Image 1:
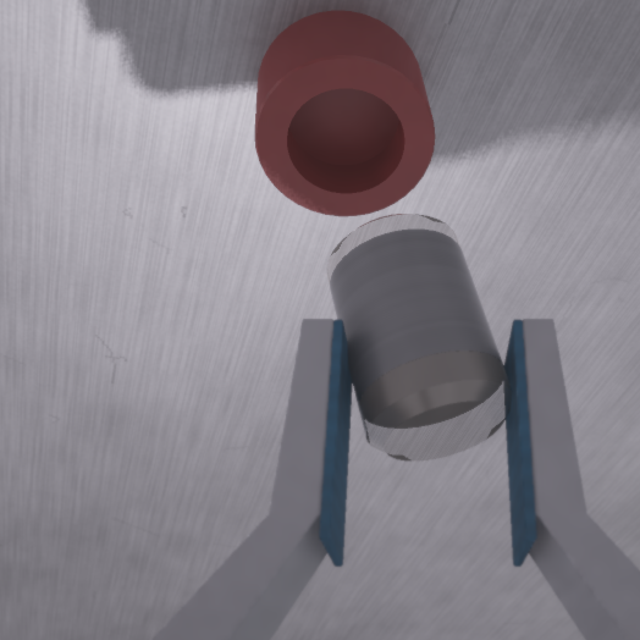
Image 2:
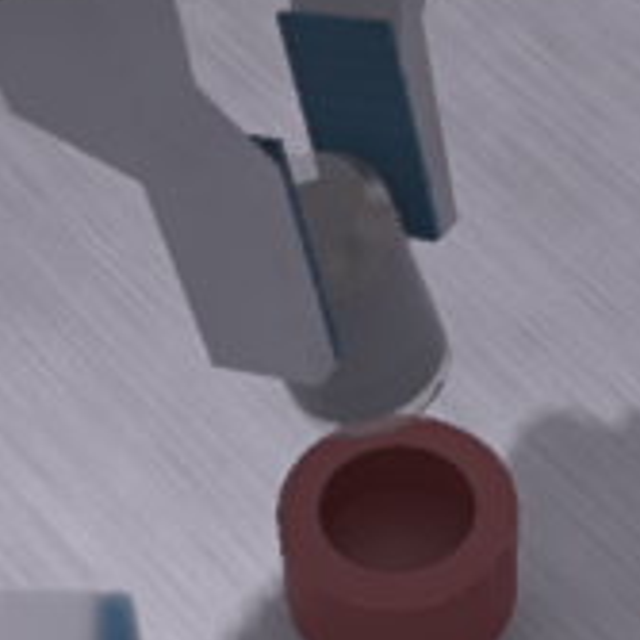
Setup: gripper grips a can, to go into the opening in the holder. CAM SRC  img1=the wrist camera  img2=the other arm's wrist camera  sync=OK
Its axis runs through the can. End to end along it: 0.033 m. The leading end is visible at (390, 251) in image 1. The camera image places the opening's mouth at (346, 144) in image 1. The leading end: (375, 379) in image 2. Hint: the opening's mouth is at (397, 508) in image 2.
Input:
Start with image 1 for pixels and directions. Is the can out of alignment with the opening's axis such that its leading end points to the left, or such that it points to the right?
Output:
left
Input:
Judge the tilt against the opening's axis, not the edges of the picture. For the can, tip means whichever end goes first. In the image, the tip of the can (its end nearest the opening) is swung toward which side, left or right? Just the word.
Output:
left
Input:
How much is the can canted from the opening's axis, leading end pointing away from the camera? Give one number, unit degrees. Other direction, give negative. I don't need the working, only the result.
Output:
-13
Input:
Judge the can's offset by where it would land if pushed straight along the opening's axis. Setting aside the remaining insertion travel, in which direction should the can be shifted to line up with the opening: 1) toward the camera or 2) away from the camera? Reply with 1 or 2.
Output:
2
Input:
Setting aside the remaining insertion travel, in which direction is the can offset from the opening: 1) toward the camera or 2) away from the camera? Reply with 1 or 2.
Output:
1
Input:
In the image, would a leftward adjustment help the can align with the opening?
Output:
Yes
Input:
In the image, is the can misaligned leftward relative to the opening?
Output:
No
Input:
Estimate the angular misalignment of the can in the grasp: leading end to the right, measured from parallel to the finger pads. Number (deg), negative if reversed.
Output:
-15
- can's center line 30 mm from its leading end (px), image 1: (439, 415)
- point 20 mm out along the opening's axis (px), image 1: (352, 205)
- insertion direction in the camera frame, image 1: [-0.13, -0.73, 0.67]
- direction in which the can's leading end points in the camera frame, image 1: [-0.25, -0.84, 0.48]
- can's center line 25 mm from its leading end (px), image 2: (315, 252)
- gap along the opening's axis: 34.9 mm
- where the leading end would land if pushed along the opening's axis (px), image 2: (386, 538)
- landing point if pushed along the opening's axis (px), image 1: (373, 136)
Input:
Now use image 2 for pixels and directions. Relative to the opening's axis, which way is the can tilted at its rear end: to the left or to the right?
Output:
left
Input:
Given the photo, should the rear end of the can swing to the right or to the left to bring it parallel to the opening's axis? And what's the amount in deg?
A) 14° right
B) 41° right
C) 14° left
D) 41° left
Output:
A
